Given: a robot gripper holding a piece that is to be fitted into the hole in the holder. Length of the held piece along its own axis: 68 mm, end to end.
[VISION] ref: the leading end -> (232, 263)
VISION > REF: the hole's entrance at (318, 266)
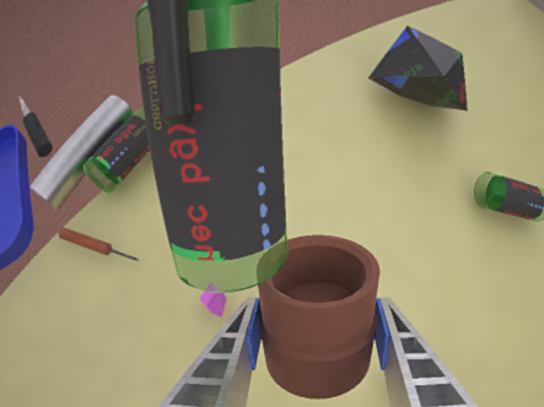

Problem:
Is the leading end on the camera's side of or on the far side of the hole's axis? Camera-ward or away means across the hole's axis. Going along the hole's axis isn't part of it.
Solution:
Camera's side
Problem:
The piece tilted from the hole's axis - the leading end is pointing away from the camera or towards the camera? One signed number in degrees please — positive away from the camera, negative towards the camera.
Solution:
-3
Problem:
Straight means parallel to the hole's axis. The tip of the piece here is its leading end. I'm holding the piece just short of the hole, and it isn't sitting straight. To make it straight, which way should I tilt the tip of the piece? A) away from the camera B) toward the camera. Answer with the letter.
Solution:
A
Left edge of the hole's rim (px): (269, 270)
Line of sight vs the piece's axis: 59 degrees
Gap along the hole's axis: 12.6 mm
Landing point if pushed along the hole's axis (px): (238, 298)
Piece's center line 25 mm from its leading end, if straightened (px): (218, 177)
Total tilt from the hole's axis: 3 degrees
